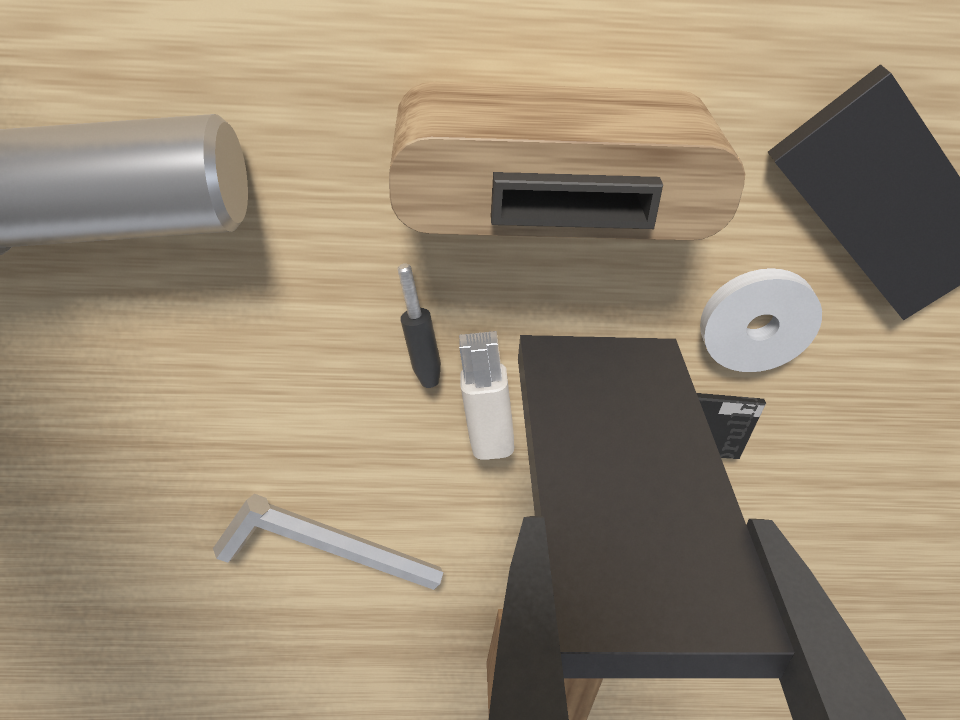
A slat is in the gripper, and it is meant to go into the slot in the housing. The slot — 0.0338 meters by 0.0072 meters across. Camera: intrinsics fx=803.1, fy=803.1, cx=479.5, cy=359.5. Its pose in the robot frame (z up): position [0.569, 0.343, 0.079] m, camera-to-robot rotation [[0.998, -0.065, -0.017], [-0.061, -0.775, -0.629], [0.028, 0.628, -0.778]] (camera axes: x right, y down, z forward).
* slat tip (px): [596, 348]
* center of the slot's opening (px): [576, 206]
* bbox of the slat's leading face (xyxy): [517, 334, 675, 362]
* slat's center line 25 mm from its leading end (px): [615, 428]
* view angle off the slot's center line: 29 deg
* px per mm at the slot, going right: 4.5
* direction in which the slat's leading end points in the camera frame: [-0.03, -0.61, 0.79]
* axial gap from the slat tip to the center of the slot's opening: 29.4 mm
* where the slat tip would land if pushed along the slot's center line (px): [579, 273]
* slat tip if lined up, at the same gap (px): [594, 277]
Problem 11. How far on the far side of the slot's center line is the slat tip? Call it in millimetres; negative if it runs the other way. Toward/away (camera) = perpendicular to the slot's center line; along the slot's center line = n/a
17.9
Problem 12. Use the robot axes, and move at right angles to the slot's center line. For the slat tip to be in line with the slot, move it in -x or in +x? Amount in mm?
0.9 mm -x
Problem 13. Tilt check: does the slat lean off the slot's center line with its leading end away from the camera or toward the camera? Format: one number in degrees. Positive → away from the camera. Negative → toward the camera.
1
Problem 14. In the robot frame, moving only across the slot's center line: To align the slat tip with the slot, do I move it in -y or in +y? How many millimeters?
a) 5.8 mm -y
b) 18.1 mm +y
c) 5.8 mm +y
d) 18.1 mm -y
b
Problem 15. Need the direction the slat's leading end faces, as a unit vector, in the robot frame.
[0.00, -0.02, -1.00]
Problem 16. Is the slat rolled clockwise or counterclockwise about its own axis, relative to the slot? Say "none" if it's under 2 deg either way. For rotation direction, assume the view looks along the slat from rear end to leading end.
none
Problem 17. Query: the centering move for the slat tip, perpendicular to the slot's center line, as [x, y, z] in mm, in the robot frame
[-0.9, 18.1, 0.0]
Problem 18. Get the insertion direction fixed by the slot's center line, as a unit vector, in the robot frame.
[0.00, 0.00, -1.00]
